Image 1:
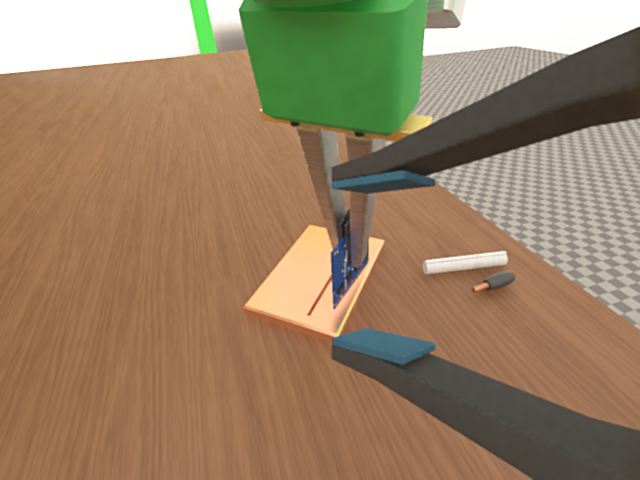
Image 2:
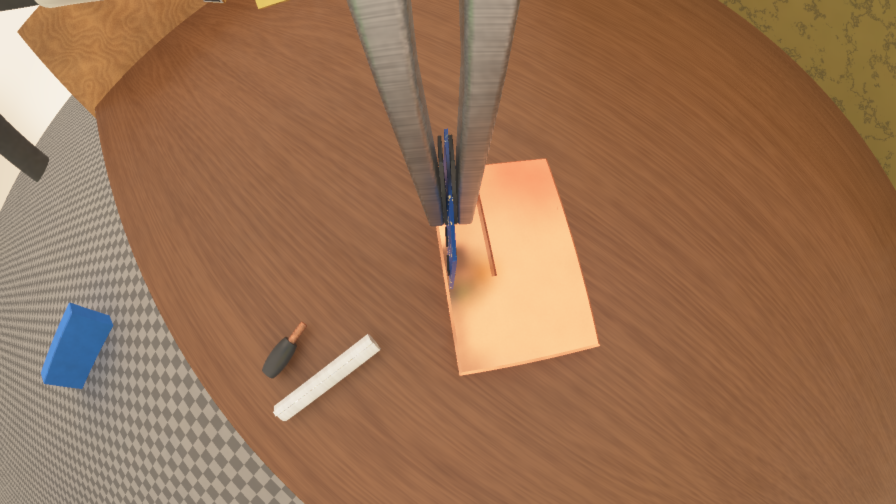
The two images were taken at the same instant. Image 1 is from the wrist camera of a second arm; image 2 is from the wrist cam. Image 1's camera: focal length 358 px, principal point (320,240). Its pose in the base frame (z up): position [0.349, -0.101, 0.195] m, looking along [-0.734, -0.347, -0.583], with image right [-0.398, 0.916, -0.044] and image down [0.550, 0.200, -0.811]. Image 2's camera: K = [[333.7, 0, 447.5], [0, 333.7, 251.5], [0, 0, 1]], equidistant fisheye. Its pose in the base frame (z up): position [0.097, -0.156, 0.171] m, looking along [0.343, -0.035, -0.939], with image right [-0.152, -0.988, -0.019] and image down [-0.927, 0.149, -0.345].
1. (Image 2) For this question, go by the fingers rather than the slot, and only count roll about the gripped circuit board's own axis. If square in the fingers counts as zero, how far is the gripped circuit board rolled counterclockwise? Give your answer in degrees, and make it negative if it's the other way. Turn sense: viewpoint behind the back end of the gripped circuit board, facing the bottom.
0
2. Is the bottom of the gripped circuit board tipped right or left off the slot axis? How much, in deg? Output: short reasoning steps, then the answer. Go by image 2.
Bottom at (448,232)
30 mm back along its center line: (449,207)
If it were straight, that would be at (446,205)
The difference has a component of 2.6 px right
At about 2.34 px/mm, that's 2.6 / 2.34 = 1.1 mm
Its back end leans asin(1.1 / 30) = 2° that way, so its bottom points left
Answer: Left, 2°
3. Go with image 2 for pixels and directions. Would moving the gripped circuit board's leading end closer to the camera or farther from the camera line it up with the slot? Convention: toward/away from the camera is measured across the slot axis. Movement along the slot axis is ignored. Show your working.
Image 2: bottom at (448,232), slot at (483,223)
Image 1: bottom at (352,284), slot at (324,287)
Let g be the gap along the axis, d the offset away from image 2's camera, and s the offset to the right in image 2
s ≈ -18.1 mm
In image 2 it looks -8.1 mm out along the axis: 0.43 g + 0.9 d + 0.11 s = -8.1
In image 1 it looks 1.9 mm out along the axis: 0.73 g - 0.54 d + 0.43 s = 1.9
Solving: g = 6.1 mm, d = -9.7 mm
Answer: Farther
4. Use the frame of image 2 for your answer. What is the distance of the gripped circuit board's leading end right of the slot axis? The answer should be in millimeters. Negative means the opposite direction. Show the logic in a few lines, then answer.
Bottom at (448,232), slot at (483,223)
Gap along the axis ≈ 6.0 mm
Pushed straight in, it lands at (448,237)
Its miss has a component of 34.1 px left
Scale that way ≈ 1.88 px/mm
Offset = 34.1 / 1.88 = 18.1 mm
Answer: -18.1
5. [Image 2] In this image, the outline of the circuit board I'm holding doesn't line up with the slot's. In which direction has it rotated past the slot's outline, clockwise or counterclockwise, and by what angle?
Clockwise, 6°.
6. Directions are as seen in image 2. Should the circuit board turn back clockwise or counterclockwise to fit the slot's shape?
counterclockwise
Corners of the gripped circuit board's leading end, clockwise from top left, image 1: (366,262), (368,263), (335,308), (333,308)
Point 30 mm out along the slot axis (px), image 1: (323,256)
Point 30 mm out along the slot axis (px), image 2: (488,195)
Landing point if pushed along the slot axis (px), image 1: (352,290)
